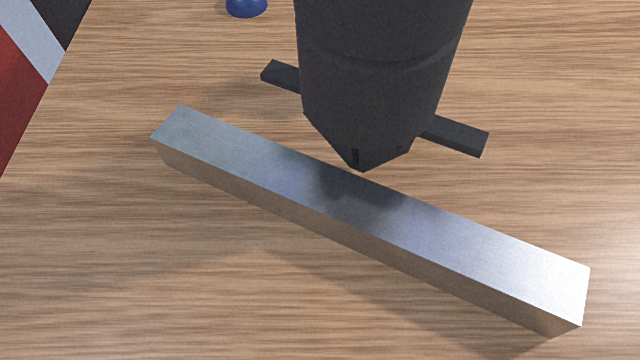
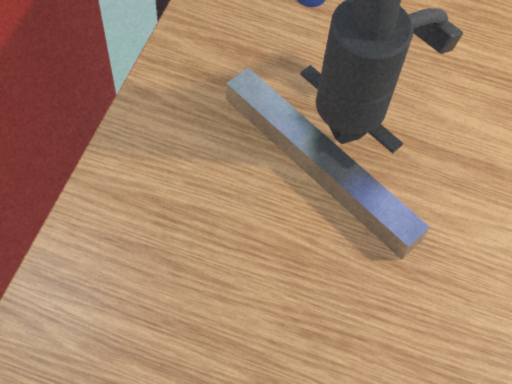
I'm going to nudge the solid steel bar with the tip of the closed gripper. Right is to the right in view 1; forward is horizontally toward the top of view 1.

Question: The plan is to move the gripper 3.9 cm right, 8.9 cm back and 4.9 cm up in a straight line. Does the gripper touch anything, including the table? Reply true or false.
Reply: true
